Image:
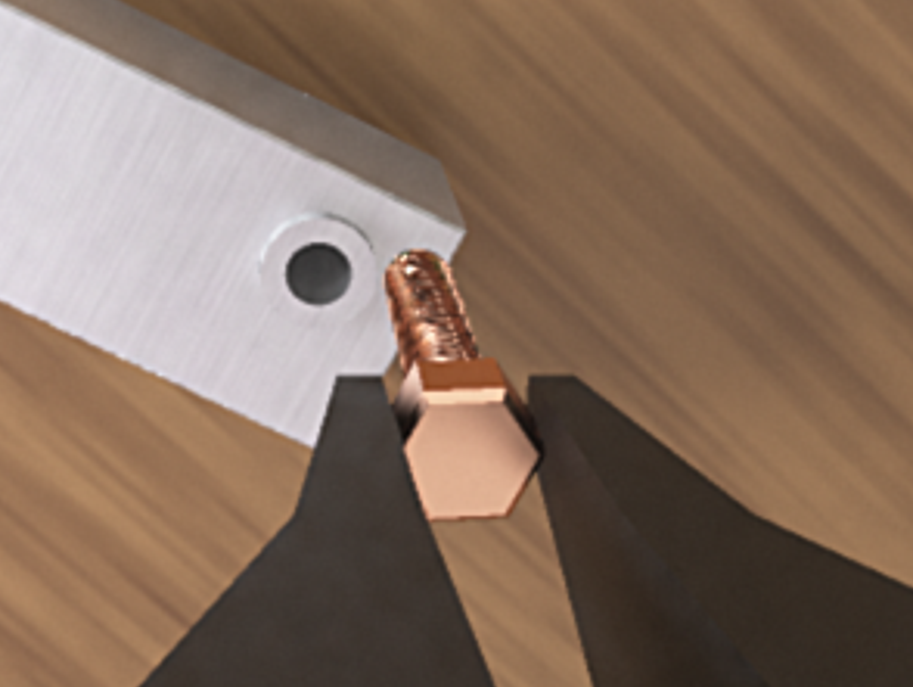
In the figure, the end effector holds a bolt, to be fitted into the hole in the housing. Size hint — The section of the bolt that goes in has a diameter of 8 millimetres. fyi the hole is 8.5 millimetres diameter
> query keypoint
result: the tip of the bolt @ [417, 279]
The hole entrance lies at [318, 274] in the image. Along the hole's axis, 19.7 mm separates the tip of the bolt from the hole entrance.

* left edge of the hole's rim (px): [285, 280]
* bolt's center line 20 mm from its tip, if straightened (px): [438, 352]
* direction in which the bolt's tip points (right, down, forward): [0.00, -0.22, 0.97]
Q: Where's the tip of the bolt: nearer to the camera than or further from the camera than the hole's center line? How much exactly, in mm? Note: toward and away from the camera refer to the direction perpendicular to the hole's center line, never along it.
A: 5 mm nearer
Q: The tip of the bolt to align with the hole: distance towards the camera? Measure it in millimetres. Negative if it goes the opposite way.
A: -5
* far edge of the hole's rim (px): [324, 305]
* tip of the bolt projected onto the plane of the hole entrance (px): [401, 222]
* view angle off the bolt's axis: 22 deg
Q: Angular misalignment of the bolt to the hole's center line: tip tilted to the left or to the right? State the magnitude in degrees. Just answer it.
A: 0 deg
